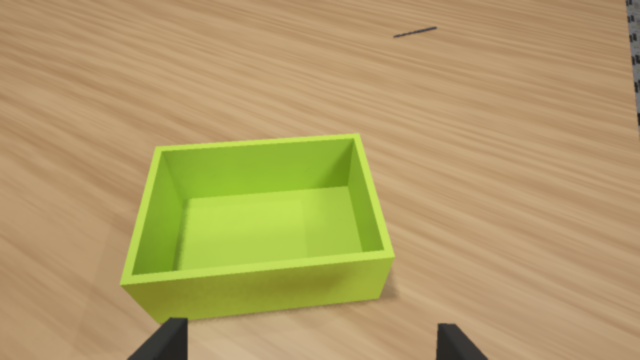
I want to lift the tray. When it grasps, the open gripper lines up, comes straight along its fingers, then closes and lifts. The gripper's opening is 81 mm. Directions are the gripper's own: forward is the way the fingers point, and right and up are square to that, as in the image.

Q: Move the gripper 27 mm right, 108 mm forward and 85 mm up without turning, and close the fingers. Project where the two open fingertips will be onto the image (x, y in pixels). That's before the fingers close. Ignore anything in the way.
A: [295, 117] and [426, 120]

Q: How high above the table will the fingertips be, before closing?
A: 59 mm

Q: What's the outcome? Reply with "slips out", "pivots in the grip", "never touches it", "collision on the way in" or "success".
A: never touches it
